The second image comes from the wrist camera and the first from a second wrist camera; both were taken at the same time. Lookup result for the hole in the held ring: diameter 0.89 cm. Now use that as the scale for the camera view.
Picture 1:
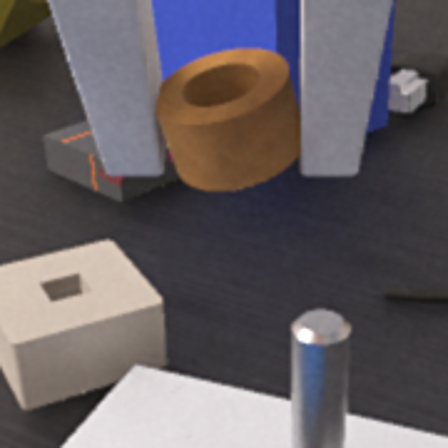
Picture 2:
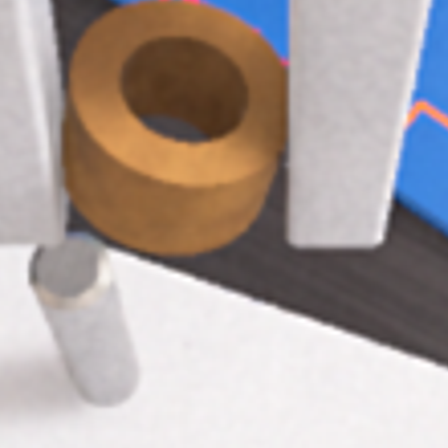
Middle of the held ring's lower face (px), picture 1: (240, 152)
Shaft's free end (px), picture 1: (321, 321)
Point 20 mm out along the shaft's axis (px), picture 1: (325, 178)
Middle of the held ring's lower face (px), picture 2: (163, 166)
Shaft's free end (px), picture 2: (68, 267)
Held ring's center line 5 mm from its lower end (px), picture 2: (174, 124)
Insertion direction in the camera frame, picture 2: [0.00, 0.24, 0.97]
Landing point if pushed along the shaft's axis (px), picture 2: (180, 276)
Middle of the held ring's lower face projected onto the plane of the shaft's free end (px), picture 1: (245, 318)
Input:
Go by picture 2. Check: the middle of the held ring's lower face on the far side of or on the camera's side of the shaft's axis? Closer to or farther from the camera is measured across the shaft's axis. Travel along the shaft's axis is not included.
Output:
Camera's side
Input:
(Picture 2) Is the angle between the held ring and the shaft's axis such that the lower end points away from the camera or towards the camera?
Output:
Towards
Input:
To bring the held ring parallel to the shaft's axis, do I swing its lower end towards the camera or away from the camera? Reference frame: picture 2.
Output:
Away
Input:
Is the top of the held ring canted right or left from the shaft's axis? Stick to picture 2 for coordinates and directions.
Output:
Right
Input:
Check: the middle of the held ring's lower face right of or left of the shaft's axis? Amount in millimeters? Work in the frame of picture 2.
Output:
Right, 9.3 mm
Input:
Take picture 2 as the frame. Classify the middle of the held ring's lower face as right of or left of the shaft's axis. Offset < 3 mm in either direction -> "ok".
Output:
Right
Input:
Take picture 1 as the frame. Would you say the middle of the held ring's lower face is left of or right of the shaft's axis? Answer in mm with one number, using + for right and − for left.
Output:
-9.9
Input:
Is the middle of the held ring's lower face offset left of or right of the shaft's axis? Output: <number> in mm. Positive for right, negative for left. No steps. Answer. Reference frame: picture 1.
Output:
-9.9
